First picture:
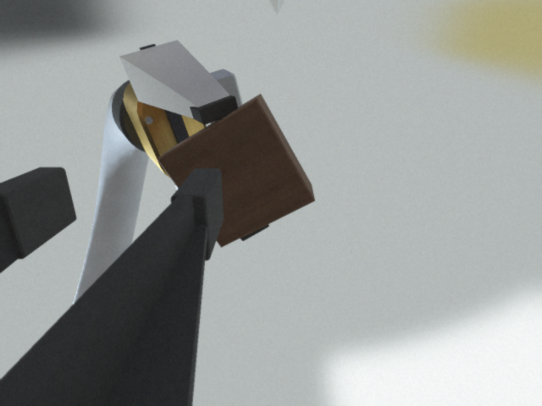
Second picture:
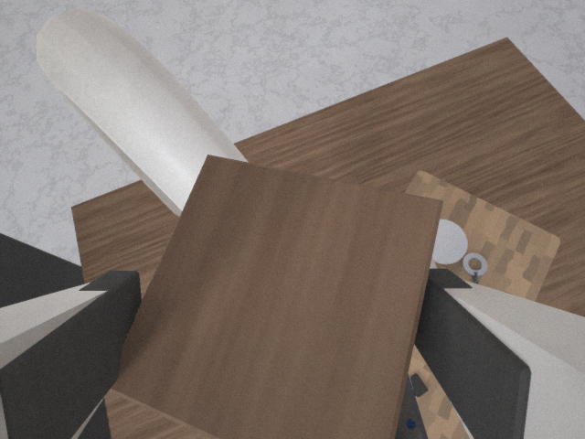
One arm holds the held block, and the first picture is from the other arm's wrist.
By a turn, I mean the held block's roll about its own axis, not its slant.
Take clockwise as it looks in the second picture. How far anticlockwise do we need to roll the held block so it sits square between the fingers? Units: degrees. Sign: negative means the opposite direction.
19

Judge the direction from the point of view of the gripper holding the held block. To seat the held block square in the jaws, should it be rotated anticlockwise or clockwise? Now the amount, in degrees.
Anticlockwise, 19 deg

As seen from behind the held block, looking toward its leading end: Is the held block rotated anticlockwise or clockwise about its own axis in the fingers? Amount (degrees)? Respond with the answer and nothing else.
Clockwise, 19 deg

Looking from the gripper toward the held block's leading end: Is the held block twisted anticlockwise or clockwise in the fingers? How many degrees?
Clockwise, 19 deg
